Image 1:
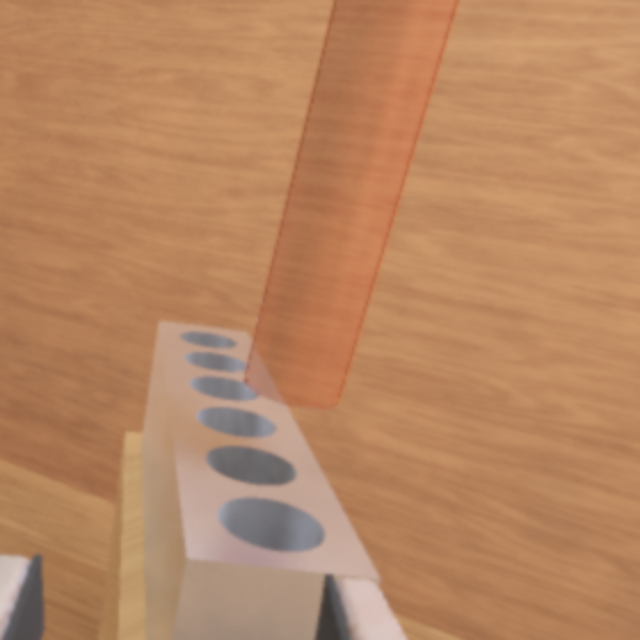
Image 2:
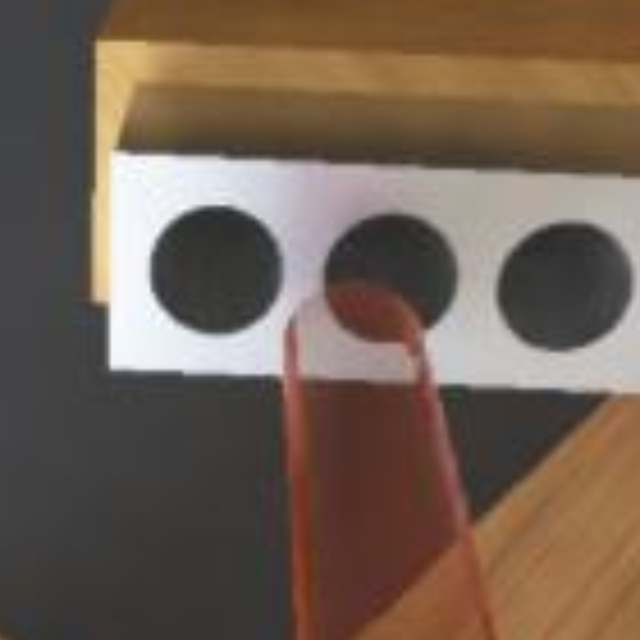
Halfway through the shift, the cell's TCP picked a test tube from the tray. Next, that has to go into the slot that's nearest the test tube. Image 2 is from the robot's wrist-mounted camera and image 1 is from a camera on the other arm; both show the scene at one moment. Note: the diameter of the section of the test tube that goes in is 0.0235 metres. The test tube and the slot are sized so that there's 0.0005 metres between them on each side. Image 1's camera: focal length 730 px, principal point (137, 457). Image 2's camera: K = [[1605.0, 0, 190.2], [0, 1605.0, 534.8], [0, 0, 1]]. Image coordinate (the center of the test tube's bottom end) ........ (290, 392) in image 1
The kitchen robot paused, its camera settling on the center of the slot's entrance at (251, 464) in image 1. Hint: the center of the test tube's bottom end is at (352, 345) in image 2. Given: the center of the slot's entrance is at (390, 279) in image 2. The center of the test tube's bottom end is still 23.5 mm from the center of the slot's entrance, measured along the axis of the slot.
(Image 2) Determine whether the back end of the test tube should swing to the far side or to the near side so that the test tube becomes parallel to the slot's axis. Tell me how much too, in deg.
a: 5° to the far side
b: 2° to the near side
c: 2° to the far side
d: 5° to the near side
b
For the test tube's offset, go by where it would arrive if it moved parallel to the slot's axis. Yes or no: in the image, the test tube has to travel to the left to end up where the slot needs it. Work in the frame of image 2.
No
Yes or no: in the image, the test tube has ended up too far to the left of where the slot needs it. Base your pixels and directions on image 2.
Yes
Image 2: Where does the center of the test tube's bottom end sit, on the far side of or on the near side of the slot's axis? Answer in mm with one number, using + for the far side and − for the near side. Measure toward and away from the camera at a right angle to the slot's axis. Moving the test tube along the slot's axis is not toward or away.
2
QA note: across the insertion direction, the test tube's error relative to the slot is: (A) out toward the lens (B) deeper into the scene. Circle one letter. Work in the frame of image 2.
B
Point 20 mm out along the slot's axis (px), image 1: (266, 393)
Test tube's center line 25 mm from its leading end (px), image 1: (317, 290)
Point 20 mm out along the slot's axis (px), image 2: (399, 318)
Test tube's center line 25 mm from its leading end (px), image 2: (361, 409)
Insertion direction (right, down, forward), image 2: [0.04, -0.46, 0.89]
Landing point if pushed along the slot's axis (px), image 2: (345, 298)
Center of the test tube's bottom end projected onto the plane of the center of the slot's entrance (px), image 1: (270, 479)
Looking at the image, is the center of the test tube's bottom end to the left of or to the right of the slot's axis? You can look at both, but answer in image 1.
Right
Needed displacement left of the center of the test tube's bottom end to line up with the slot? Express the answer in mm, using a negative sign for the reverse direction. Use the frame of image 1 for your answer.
6
